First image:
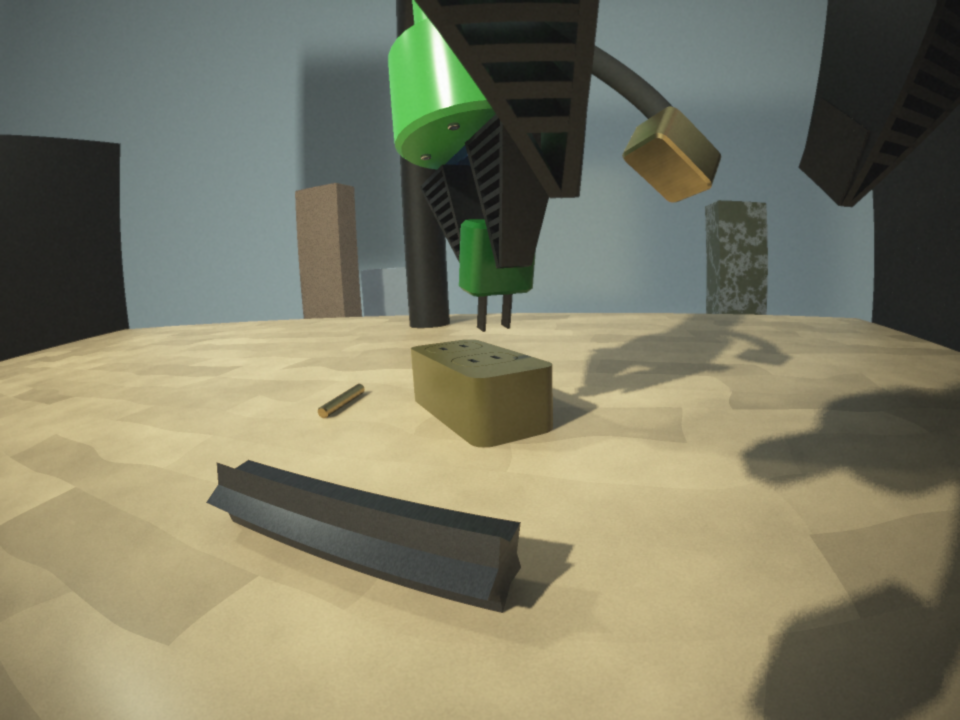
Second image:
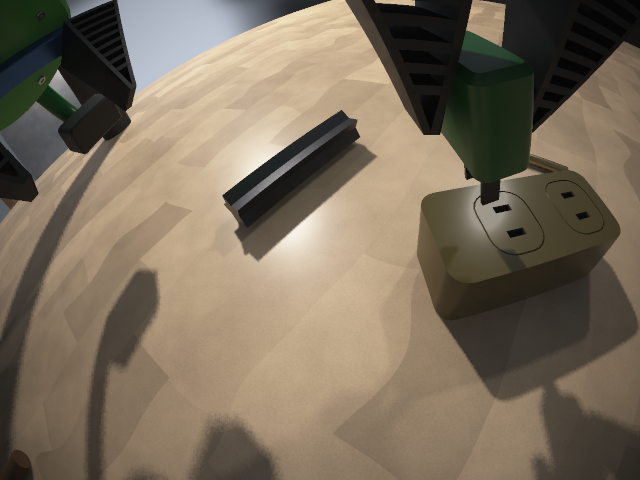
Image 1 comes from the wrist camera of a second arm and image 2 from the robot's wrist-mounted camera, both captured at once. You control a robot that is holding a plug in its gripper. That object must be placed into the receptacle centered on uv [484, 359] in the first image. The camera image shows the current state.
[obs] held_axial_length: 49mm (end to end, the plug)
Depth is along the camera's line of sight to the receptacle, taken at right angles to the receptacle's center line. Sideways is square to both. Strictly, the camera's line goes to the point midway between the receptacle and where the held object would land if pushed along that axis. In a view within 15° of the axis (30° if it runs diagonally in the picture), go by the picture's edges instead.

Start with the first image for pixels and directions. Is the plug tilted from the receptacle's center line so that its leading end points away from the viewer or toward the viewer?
away
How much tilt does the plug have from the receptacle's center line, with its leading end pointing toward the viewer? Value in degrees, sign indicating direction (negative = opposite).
-11
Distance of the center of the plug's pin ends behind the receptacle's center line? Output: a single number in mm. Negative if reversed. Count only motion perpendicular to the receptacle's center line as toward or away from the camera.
-15.4
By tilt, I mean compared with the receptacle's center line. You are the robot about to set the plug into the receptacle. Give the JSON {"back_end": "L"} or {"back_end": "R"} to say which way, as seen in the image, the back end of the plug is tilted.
{"back_end": "R"}
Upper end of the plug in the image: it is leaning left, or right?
right
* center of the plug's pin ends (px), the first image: [493, 328]
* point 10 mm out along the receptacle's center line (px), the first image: [483, 339]
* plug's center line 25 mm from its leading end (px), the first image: [496, 275]
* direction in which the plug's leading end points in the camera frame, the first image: [-0.05, 0.92, 0.39]
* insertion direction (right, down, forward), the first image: [0.05, 0.97, 0.22]
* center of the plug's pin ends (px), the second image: [481, 188]
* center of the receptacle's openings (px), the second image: [509, 220]
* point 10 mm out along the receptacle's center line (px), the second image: [516, 202]
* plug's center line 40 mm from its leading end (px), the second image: [475, 81]
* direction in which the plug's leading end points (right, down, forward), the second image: [0.40, 0.55, 0.73]
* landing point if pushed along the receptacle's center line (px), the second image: [472, 222]
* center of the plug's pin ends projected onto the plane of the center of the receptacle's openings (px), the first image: [495, 365]
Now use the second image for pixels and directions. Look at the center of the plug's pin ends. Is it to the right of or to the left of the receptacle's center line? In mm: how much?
left, 13.7 mm
